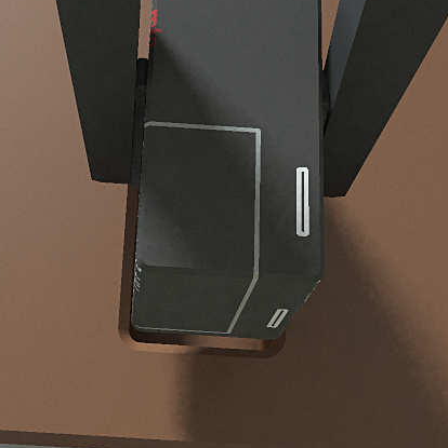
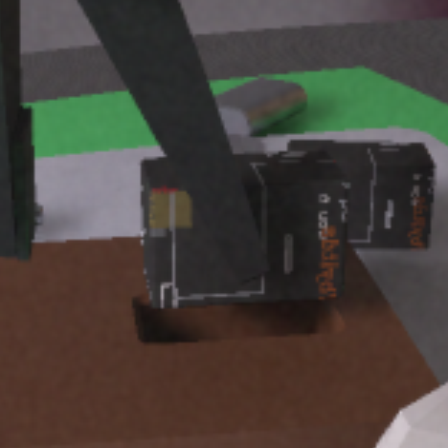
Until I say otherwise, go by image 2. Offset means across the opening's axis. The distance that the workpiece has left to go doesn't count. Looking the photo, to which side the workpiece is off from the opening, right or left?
Right
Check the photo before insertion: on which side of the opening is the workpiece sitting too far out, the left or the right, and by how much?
The right, 1 mm
